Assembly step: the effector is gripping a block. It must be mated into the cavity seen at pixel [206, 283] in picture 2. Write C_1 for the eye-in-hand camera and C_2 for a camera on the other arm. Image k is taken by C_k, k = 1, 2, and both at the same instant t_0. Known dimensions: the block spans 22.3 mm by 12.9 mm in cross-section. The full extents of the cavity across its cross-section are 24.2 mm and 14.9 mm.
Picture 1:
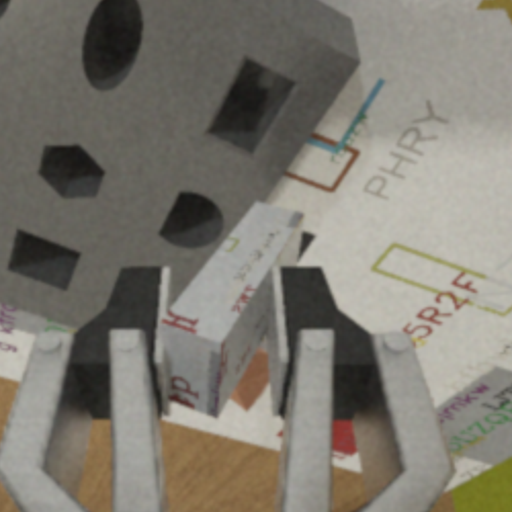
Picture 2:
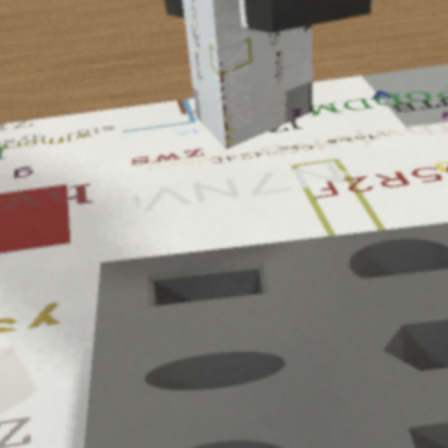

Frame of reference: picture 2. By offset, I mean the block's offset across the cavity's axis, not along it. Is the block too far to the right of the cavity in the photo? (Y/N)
Y

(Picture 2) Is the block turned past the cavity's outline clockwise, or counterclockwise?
counterclockwise

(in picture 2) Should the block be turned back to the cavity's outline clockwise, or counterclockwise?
clockwise

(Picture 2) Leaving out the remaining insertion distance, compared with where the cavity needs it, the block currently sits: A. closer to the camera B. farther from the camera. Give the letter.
B

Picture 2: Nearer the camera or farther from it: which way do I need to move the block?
Nearer the camera.

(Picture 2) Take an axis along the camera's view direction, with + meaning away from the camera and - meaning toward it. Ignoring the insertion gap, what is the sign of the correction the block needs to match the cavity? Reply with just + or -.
-

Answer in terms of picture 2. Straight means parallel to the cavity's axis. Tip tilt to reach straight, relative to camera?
21° toward the camera.

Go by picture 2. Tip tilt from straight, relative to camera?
21° away from the camera.
